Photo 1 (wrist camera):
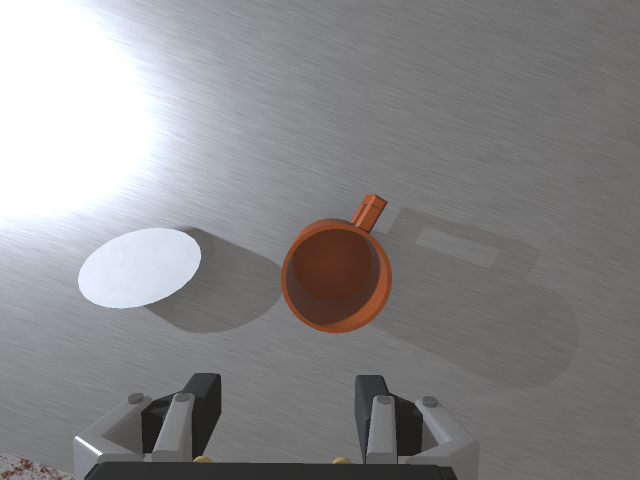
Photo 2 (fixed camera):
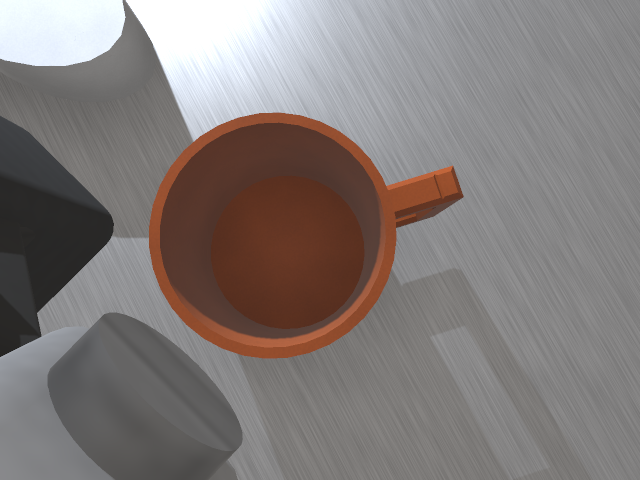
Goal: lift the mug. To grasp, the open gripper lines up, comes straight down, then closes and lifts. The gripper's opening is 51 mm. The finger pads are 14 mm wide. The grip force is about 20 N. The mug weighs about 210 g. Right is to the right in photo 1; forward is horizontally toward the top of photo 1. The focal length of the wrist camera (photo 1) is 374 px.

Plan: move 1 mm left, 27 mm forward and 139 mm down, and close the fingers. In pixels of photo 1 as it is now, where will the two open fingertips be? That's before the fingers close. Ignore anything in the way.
(266, 263) and (334, 263)

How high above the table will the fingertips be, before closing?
72 mm

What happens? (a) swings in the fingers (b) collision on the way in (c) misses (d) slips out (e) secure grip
e
